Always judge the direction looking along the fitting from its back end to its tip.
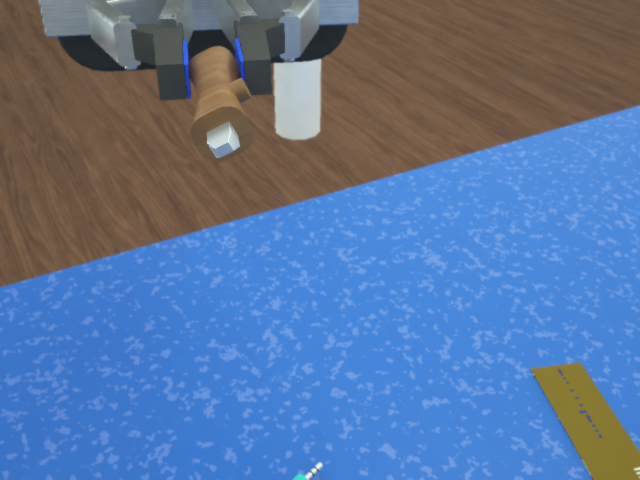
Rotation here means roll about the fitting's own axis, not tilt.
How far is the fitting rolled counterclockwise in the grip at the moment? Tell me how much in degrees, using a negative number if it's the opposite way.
-25
